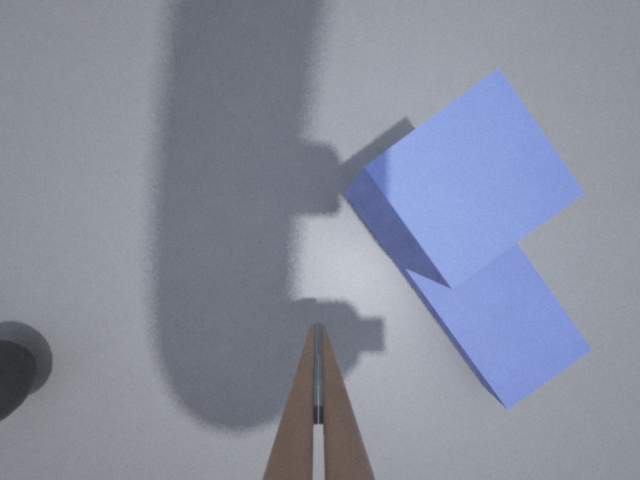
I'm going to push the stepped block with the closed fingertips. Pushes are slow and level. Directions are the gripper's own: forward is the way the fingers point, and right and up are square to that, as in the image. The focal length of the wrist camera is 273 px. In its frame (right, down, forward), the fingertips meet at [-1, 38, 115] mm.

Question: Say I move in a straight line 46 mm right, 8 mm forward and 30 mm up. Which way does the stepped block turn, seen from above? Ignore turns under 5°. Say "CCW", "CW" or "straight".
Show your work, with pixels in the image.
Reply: The push goes from [317, 329] to [427, 256].
In the image, it goes mostly right.
The center of mass is at [453, 235].
The push's line passes through the center of mass.
Pushing right, through the center of mass, slides it with almost no turn.
Answer: straight

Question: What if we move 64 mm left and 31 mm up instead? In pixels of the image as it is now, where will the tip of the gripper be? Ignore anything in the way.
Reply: [151, 261]

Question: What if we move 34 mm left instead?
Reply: [236, 330]

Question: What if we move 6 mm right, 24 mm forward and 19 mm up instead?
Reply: [329, 265]
